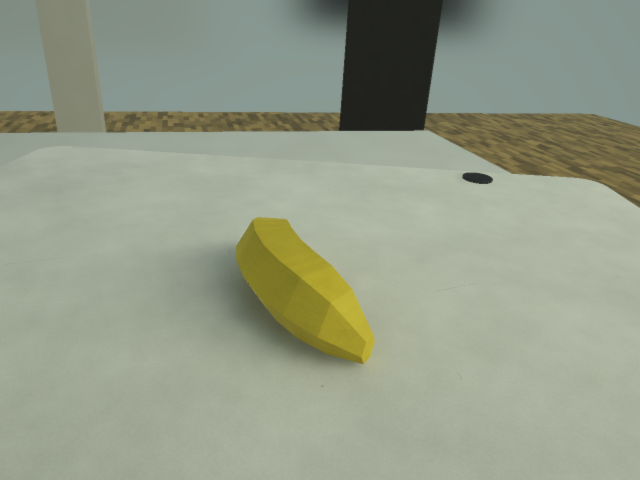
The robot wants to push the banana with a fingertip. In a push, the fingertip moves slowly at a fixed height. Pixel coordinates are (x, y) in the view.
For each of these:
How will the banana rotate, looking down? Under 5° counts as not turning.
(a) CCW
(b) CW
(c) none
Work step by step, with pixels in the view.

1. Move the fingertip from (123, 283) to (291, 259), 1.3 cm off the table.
Center of mass: (288, 272)
Looking along the push, its line passes 1.1 cm left of the center of mass.
Pushing on the left turns it clockwise.
Answer: b
